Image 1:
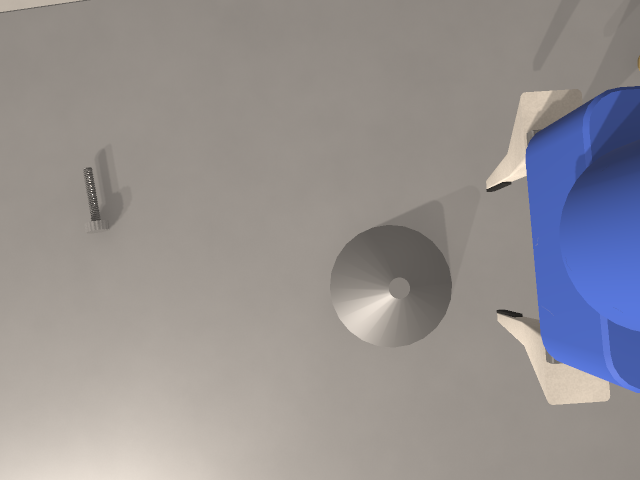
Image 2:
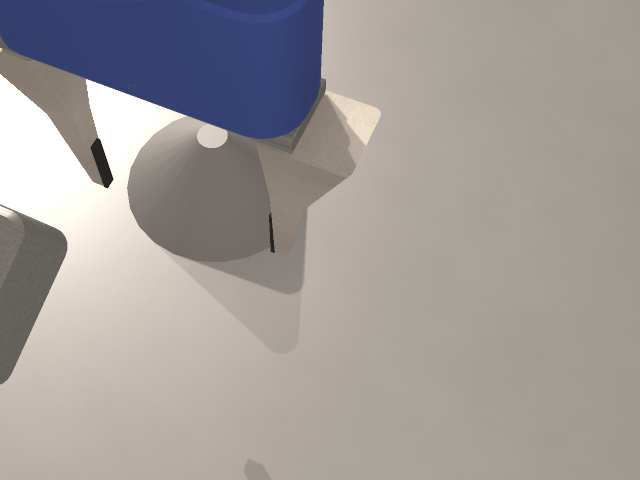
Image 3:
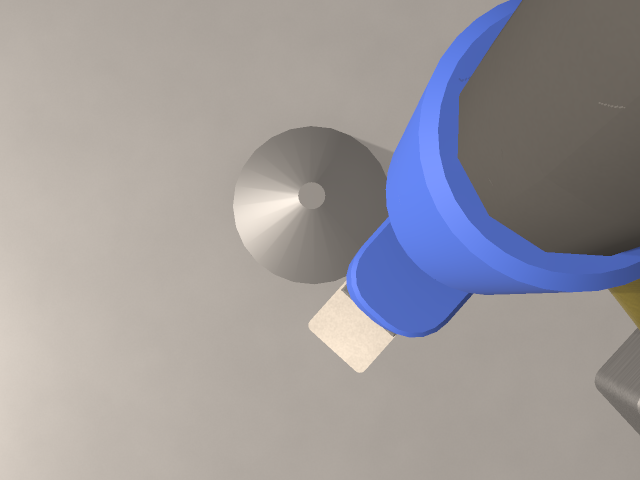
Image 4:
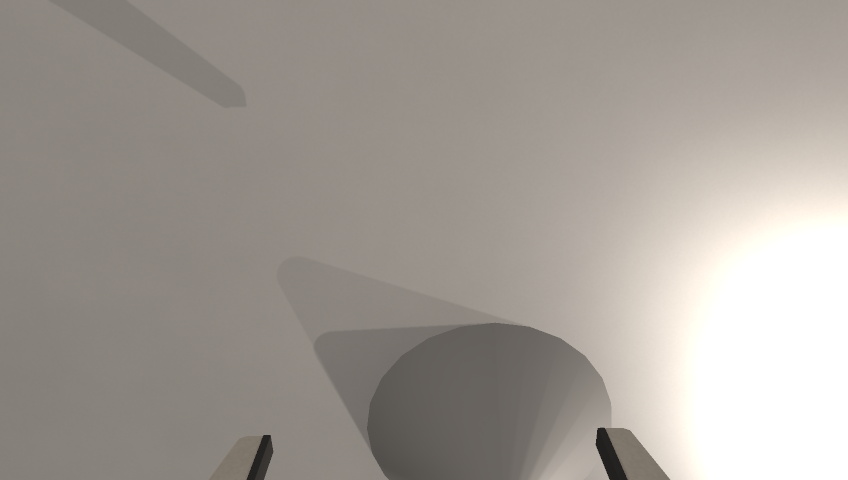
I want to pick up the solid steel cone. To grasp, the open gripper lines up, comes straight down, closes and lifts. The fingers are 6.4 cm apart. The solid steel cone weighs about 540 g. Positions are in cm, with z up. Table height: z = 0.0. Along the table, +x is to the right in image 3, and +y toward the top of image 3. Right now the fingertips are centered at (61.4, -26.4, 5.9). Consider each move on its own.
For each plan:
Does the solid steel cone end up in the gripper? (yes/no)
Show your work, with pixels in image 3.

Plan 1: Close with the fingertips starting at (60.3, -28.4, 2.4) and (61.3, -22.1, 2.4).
Open fingertips: (391, 282) and (412, 150)
Their height above the table: 2.4 cm
Way in: clear.
Between the pads: nothing. They close 2.5 cm to the side of it.
Answer: no

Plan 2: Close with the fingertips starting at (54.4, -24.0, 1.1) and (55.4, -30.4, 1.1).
Open fingertips: (270, 194) and (289, 323)
Their height above the table: 1.1 cm
Way in: a finger hits the solid steel cone at (272, 189).
Answer: no
